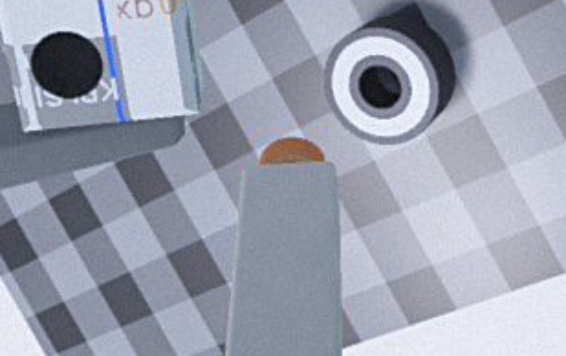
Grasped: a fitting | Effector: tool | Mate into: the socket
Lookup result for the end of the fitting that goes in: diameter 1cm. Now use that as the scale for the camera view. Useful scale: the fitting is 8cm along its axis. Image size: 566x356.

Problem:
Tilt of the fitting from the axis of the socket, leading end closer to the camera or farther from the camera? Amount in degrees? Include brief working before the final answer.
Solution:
Leading end at (292, 161)
30 mm back along its center line: (287, 315)
If it were straight, that would be at (298, 267)
The difference has a component of 53.0 px farther from the camera
At about 6.89 px/mm, that's 53.0 / 6.89 = 7.7 mm
Its tail end leans asin(7.7 / 30) = 15° that way, so its leading end points closer to the camera
=> closer, 15 deg
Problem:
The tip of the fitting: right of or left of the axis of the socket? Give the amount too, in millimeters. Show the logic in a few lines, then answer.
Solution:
Leading end at (292, 161), socket at (66, 65)
Gap along the axis ≈ 4.4 mm
Pushed straight in, it lands at (292, 148)
Its miss has a component of 236.8 px right
Scale that way ≈ 6.63 px/mm
Offset = 236.8 / 6.63 = 35.7 mm
=> right, 35.7 mm
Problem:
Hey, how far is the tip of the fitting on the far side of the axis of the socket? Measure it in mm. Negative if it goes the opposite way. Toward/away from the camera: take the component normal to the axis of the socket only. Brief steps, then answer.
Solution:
Leading end at (292, 161), socket at (66, 65)
Gap along the axis ≈ 4.4 mm
Pushed straight in, it lands at (292, 148)
Its miss has a component of 39.1 px farther from the camera
Scale that way ≈ 6.07 px/mm
Offset = 39.1 / 6.07 = 6.4 mm
=> 6.4
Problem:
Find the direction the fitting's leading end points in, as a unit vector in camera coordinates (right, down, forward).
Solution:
[0.04, -0.61, 0.79]
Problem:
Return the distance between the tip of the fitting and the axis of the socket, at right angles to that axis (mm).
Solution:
36.3 mm
